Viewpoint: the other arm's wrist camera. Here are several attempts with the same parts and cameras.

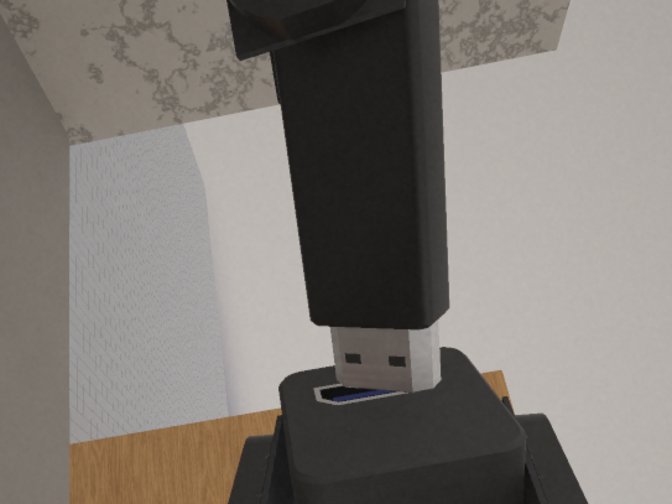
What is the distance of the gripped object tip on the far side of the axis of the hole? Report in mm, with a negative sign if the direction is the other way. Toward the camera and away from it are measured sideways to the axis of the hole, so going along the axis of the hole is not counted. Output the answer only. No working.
-10.4
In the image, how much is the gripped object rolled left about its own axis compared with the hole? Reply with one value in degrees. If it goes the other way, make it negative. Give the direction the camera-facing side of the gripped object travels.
35.2
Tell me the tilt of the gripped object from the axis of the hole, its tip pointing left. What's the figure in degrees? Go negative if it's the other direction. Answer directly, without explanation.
0.0

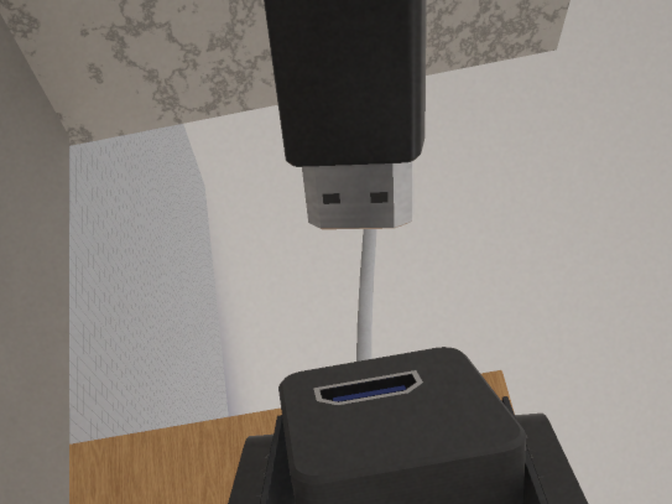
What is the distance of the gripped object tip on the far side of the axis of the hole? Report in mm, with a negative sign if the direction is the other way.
1.8
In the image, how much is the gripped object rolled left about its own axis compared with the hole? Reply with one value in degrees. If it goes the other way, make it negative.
19.6
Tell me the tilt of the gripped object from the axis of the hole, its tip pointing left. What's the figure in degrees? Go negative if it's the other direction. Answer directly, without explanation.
1.8

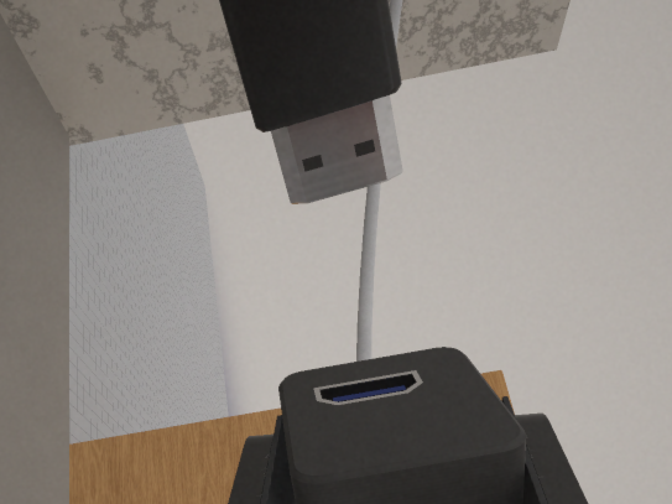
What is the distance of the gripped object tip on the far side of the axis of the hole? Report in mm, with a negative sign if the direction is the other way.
-4.3
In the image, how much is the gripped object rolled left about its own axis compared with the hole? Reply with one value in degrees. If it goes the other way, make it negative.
6.6
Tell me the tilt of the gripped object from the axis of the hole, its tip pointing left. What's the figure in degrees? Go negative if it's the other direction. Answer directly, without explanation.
-7.0

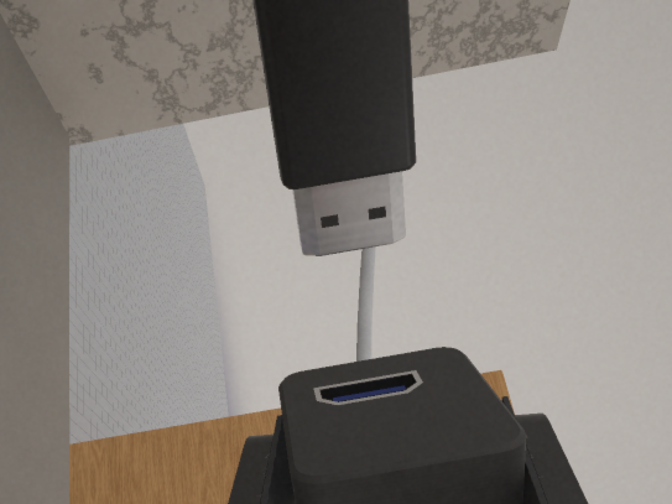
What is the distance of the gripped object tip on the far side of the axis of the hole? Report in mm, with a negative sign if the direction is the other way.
0.0
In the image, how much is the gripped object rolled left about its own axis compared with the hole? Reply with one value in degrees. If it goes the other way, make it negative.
0.0
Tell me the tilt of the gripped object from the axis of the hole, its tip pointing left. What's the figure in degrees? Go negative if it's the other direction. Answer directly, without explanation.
0.0

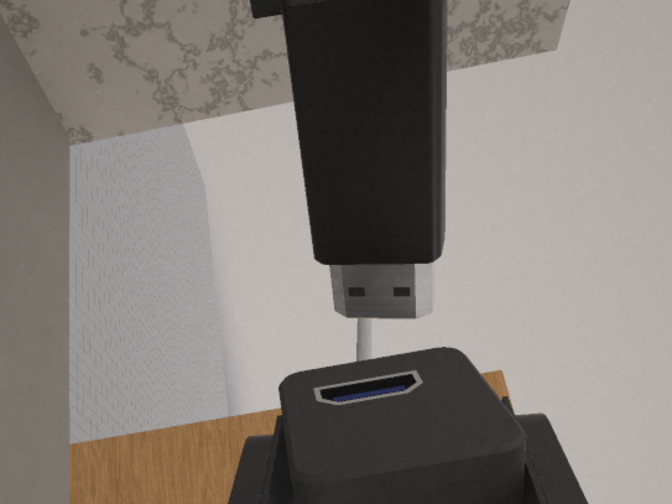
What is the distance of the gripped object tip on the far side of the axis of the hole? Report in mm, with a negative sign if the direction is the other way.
0.5
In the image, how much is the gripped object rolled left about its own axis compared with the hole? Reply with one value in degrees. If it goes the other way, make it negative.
20.9
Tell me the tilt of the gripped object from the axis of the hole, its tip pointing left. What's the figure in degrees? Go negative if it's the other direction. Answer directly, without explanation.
1.0

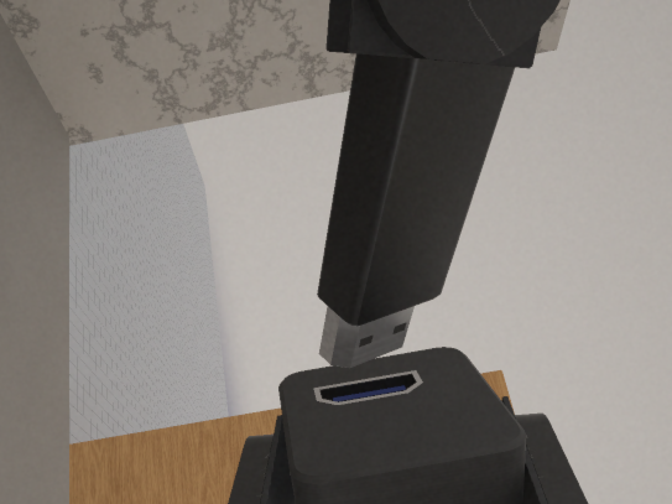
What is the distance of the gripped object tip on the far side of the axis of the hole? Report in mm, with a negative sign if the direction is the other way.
-2.1
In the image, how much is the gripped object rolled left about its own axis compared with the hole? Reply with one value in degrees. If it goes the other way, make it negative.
-30.3
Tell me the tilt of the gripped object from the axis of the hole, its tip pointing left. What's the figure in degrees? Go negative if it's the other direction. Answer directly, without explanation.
15.6

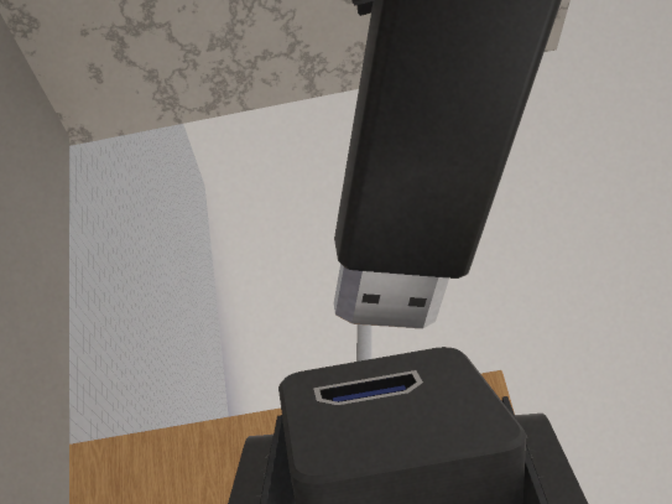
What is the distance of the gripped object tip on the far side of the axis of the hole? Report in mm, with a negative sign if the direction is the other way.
-3.4
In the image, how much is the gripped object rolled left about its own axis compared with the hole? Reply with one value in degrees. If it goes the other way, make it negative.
2.9
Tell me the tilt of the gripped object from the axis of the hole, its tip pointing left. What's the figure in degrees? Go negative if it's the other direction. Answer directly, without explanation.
15.6
